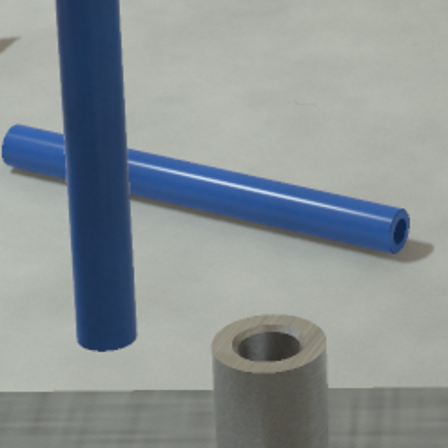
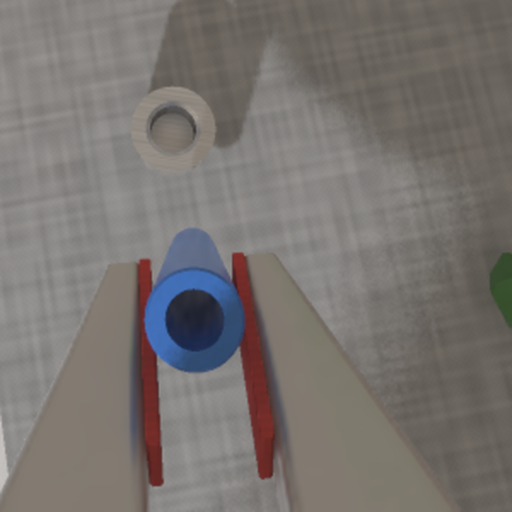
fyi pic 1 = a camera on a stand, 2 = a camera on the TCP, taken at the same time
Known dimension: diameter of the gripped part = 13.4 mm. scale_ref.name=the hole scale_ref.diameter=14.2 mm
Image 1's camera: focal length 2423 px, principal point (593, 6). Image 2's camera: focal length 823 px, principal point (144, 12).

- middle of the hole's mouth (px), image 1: (269, 342)
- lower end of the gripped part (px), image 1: (107, 337)
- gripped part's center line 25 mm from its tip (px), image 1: (101, 236)
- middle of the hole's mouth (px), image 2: (173, 128)
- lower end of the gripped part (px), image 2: (192, 251)
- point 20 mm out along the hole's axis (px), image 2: (174, 122)
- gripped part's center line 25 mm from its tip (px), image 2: (192, 257)
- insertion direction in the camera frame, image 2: [0.02, 0.22, 0.98]
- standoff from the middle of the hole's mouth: 1.3 mm
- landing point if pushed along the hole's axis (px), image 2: (192, 251)
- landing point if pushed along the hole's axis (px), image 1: (107, 342)
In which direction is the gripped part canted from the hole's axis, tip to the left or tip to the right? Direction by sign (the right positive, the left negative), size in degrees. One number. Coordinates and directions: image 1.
0
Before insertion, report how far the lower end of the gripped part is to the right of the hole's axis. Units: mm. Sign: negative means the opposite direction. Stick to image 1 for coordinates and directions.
-35.9
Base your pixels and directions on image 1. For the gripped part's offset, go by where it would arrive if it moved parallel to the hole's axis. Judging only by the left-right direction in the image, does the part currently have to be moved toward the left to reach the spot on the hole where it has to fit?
No
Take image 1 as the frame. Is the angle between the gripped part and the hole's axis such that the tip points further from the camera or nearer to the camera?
nearer
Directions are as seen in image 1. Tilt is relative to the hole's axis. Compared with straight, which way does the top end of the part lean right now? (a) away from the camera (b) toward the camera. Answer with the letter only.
a
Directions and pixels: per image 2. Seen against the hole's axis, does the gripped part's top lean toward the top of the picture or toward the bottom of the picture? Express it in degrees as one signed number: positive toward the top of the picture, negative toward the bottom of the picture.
0
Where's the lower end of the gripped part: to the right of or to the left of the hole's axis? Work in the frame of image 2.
right
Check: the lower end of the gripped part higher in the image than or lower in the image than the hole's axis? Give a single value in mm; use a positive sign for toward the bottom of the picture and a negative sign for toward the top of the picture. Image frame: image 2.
35.9
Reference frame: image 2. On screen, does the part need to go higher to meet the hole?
Yes
